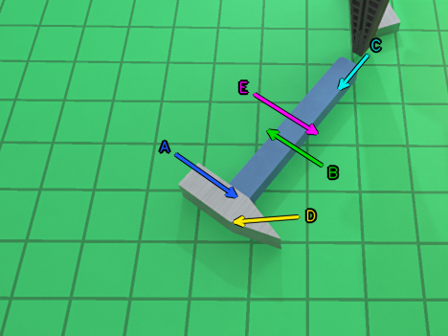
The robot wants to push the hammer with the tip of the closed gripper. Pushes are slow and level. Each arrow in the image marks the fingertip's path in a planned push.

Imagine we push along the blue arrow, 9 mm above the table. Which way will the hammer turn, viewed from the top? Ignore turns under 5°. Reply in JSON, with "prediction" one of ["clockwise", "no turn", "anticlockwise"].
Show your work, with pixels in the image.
The push goes from (176, 154) to (235, 196).
In the image, it goes mostly right.
The center of mass is at (233, 195).
The push's line passes through the center of mass.
Pushing right, through the center of mass, slides it with almost no turn.
Answer: {"prediction": "no turn"}
